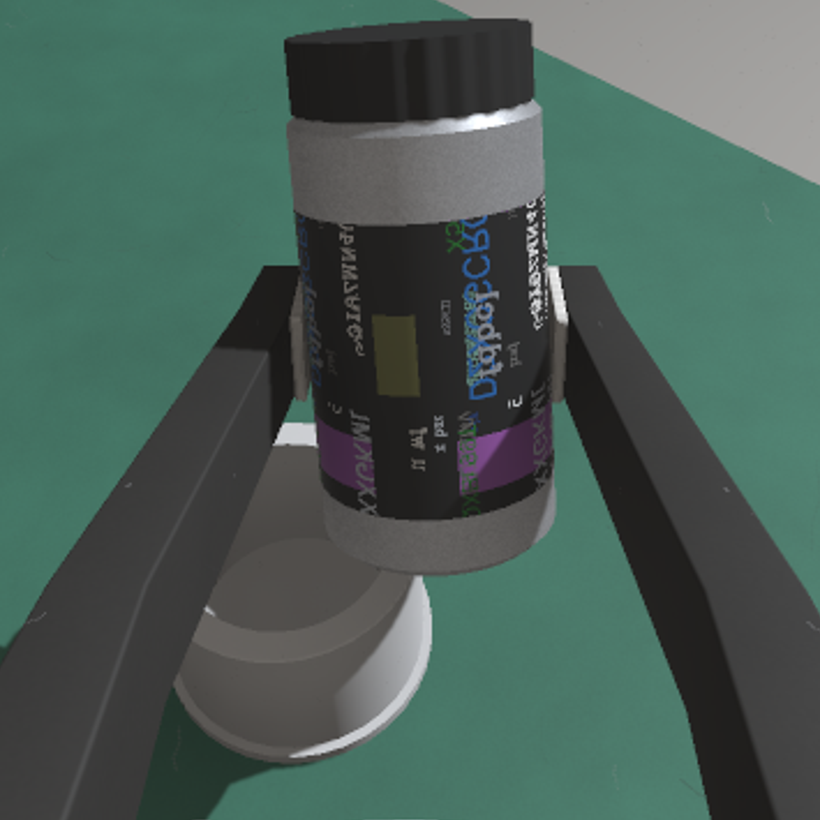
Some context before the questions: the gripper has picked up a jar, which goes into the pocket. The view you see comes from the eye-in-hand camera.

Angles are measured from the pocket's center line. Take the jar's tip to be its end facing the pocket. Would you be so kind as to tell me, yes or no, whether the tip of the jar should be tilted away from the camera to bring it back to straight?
Yes

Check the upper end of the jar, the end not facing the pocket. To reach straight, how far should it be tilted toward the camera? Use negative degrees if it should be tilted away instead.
29°

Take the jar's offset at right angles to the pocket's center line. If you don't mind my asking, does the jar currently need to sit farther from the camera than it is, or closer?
farther
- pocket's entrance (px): [282, 531]
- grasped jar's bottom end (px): [440, 521]
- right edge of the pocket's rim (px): [390, 520]
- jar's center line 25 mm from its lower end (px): [431, 395]
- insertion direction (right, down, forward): [0.03, 0.70, 0.71]
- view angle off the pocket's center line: 33 deg
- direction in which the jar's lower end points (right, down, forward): [0.07, 0.96, 0.28]
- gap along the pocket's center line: 2.3 cm
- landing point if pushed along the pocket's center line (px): [440, 586]
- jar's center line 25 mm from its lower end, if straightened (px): [440, 438]
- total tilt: 29 deg
